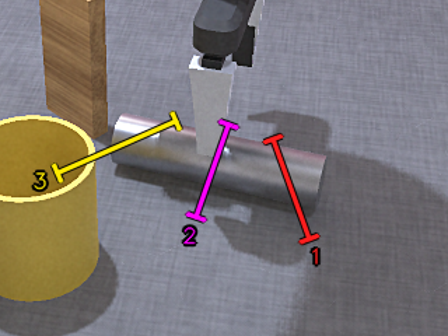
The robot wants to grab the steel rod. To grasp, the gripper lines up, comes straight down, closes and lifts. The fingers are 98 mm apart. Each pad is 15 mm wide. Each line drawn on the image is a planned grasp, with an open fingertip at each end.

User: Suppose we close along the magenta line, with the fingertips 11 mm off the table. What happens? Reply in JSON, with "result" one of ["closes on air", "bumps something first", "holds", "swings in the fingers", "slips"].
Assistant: {"result": "holds"}
